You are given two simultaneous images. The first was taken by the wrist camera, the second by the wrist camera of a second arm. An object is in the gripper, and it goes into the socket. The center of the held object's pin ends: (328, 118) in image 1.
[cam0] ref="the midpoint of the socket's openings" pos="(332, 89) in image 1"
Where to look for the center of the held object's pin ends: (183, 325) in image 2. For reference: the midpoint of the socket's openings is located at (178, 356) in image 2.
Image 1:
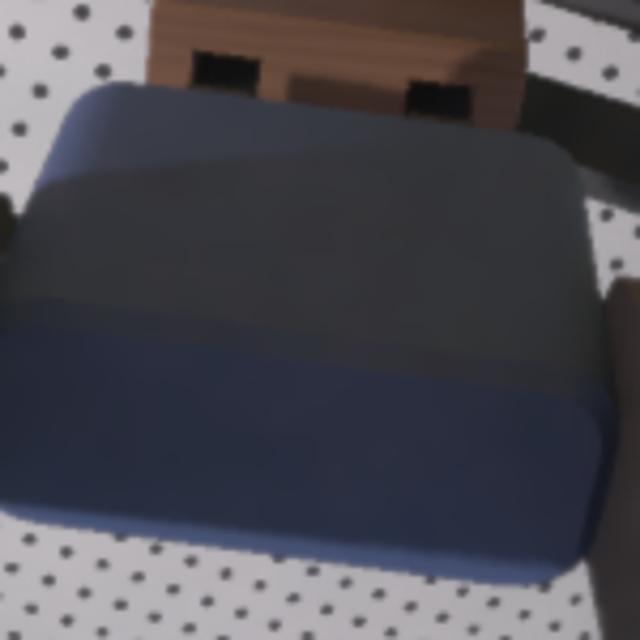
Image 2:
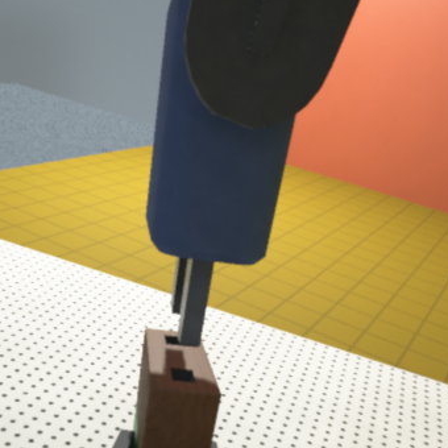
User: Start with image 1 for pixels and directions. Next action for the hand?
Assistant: It's lined up and straight, so push it straight in.

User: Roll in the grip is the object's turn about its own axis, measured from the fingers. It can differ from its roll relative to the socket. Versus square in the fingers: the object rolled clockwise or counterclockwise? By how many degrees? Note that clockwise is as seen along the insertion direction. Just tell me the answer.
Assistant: 0°
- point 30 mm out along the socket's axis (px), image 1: (313, 231)
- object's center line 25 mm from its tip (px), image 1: (311, 242)
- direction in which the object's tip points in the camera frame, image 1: [0.07, -0.49, 0.87]
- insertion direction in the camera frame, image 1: [0.07, -0.49, 0.87]
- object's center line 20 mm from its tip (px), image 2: (198, 226)
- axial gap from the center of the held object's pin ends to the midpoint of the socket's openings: 7 mm
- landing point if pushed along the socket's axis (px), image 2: (178, 356)
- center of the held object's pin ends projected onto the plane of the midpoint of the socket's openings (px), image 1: (332, 89)

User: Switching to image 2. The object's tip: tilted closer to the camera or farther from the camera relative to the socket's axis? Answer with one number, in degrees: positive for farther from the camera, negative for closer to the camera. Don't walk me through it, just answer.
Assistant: 0
